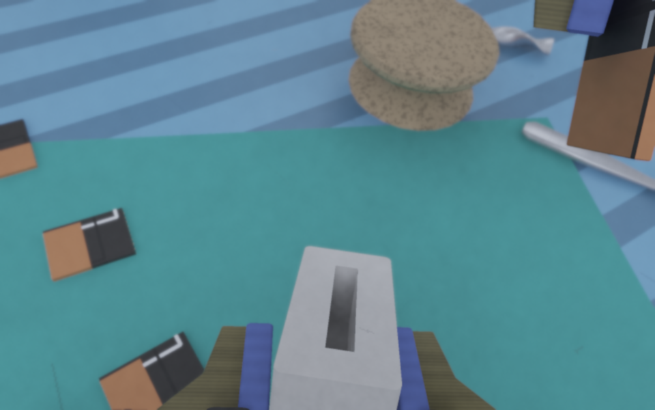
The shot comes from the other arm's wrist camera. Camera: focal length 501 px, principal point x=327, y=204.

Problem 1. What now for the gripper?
Swing the gripped SD card's tail end 4° right and 9° closer to the camera, pivoting on its leading end. Shift the gripped SD card 34.1 mm left and 12.3 mm closer to the camera. Then slide it straight in.
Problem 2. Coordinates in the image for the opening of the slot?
x=343, y=302
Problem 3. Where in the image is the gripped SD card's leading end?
x=601, y=152
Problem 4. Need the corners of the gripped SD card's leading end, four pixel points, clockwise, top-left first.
x=565, y=145, x=577, y=147, x=650, y=161, x=634, y=159
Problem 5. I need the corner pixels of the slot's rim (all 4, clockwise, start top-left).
x=335, y=265, x=357, y=268, x=354, y=352, x=325, y=347
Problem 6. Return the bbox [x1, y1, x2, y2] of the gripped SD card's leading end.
[565, 145, 650, 161]
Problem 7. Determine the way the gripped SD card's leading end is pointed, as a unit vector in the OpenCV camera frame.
[-0.11, 0.97, 0.20]
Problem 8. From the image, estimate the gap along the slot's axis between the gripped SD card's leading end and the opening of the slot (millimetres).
31.7
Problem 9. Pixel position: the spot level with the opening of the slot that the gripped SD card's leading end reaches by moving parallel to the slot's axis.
x=544, y=323
